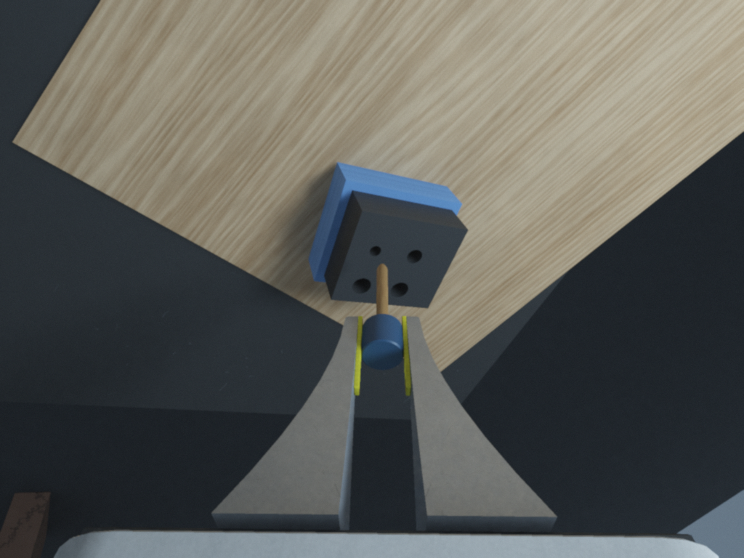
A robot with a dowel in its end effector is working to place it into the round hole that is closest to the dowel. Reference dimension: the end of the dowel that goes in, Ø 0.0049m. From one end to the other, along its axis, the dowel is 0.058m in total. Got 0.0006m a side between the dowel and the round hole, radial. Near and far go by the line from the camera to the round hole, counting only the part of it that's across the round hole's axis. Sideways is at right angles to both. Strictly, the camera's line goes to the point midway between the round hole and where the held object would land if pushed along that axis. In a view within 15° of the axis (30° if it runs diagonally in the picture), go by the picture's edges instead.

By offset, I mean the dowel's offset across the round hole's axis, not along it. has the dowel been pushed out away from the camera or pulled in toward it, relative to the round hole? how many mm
pulled in toward the camera, 3.7 mm
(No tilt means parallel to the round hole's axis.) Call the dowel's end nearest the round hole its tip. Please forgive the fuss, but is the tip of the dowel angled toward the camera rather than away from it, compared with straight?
No
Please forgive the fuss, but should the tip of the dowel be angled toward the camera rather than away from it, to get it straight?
Yes
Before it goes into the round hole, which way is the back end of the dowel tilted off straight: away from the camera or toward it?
The back end is tilted 9° toward the camera.
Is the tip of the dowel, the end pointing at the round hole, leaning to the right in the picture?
Yes
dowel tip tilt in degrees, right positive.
14
